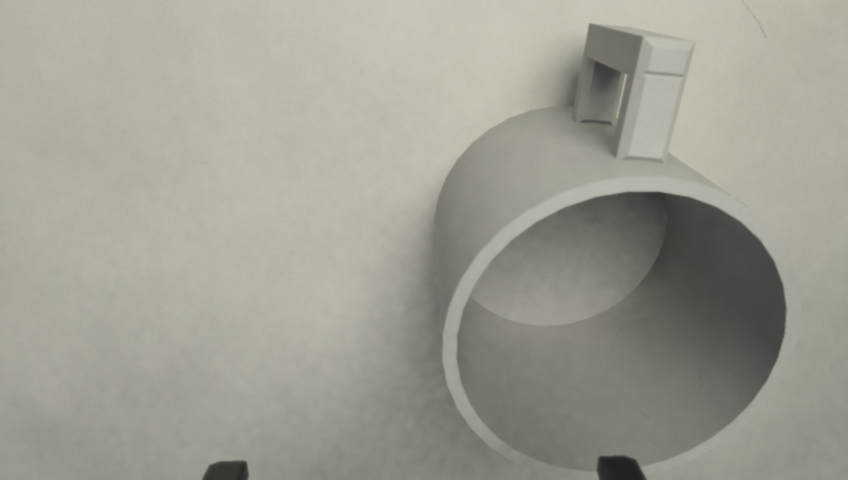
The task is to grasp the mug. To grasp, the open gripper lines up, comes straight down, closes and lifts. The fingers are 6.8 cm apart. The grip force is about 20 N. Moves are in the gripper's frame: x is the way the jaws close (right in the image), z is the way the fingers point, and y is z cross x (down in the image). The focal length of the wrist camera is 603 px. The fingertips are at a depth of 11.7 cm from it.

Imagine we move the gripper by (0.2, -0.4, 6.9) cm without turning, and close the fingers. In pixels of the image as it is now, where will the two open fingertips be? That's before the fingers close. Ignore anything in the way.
(312, 286) and (541, 283)

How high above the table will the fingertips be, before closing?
4.6 cm

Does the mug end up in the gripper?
Yes.

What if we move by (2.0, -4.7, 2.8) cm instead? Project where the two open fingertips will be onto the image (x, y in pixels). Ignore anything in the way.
(353, 193) and (682, 189)

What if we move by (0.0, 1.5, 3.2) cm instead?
(288, 421) and (556, 418)

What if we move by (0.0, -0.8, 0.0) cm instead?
(243, 437) and (601, 433)

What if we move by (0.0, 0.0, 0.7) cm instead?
(256, 444) and (588, 440)
